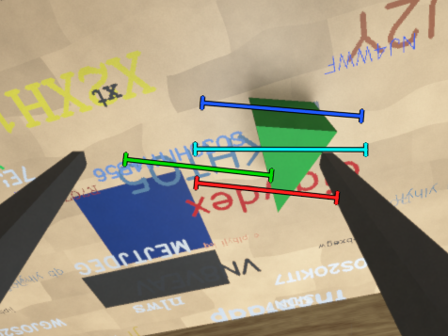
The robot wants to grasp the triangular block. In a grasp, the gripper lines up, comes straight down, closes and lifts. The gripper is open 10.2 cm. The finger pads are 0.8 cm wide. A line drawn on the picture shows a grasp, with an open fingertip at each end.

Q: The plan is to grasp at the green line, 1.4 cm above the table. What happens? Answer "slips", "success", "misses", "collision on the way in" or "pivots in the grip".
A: collision on the way in
